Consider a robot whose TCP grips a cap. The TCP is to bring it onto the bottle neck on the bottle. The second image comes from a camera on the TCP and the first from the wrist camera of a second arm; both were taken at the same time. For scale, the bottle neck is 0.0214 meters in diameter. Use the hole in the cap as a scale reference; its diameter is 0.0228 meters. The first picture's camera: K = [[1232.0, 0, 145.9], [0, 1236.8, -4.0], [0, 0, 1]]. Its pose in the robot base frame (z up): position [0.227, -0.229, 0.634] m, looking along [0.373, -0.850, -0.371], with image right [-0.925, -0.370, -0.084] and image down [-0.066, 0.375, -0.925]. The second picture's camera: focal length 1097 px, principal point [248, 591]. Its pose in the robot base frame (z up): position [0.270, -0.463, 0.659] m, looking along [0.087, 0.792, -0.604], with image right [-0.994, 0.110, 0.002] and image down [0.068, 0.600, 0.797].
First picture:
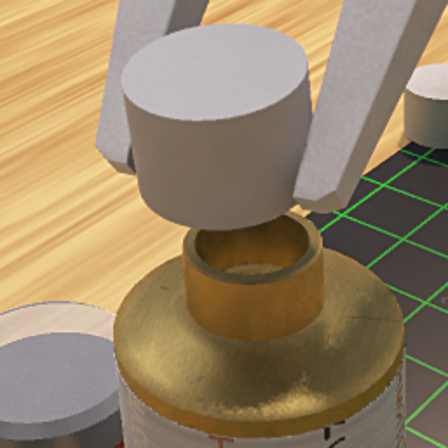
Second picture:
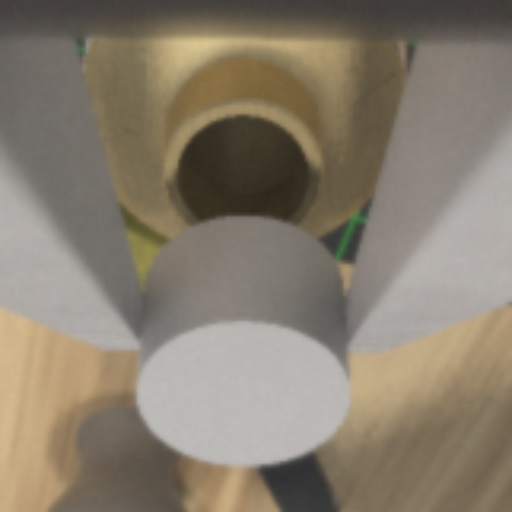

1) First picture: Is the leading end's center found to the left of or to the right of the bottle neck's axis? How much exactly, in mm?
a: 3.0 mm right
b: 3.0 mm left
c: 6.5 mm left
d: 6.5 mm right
b
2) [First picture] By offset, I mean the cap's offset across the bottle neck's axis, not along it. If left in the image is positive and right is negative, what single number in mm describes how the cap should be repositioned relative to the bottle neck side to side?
-3.0 mm
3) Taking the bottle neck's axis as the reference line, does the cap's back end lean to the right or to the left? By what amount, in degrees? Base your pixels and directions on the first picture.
Left, 3 degrees
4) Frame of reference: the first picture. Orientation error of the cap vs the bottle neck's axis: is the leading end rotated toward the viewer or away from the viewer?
Away
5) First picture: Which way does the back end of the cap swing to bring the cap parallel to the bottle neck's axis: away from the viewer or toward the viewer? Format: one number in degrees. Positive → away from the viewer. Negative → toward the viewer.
+5
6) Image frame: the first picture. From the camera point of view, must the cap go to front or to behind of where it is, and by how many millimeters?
To behind, 6.4 mm
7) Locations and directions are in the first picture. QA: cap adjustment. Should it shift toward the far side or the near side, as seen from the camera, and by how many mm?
Far side, 6.4 mm
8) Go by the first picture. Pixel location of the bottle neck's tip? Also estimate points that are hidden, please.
[251, 240]
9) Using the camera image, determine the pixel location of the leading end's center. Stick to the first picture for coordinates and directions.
[227, 175]
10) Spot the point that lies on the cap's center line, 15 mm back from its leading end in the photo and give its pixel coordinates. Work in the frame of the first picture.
[216, 85]
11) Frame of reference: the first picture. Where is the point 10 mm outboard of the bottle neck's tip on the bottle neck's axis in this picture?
[248, 183]
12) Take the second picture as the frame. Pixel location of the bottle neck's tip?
[243, 178]
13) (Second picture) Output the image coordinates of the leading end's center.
[244, 295]
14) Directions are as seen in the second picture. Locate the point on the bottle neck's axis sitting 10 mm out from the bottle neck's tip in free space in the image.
[243, 223]
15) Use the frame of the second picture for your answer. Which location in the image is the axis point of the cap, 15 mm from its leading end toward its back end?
[243, 382]
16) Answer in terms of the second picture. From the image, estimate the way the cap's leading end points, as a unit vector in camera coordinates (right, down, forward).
[0.00, -0.85, 0.52]
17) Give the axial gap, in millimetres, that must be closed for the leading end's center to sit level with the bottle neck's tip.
15.3 mm
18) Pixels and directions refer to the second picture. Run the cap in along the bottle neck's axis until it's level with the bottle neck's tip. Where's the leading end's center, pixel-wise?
[244, 224]
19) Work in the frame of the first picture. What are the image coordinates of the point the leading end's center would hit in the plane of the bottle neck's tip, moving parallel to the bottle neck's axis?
[233, 266]
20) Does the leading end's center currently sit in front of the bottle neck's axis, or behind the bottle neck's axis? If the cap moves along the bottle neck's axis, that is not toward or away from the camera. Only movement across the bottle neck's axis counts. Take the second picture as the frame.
Behind
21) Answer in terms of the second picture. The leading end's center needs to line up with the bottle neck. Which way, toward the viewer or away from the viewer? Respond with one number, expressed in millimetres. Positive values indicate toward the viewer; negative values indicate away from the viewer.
+7.0
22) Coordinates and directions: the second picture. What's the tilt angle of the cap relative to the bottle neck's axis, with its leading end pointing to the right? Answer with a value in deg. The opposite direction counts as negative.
0
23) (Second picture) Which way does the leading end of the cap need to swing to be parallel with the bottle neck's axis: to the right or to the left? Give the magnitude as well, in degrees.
0 degrees
